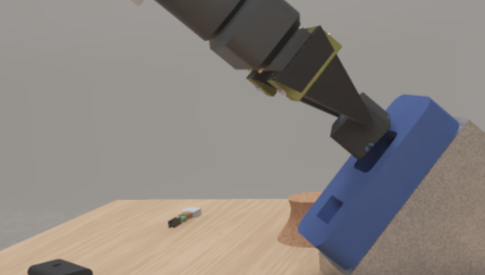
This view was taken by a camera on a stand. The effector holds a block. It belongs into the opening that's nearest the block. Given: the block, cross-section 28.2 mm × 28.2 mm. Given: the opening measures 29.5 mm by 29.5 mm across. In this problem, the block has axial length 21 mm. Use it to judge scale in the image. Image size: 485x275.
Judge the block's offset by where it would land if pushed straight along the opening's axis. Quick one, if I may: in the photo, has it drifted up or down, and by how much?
Up, 5.7 mm
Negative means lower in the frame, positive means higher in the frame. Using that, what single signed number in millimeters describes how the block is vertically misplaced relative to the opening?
+5.7 mm
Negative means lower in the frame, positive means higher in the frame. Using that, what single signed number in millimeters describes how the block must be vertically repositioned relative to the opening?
-5.7 mm
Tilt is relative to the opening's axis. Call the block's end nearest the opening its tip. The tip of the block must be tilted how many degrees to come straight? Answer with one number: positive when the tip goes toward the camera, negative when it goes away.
-7°
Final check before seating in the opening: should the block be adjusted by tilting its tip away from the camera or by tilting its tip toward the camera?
It should be adjusted by tilting its tip 7° away from the camera.
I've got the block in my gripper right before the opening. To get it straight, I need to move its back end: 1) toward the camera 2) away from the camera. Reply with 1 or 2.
1
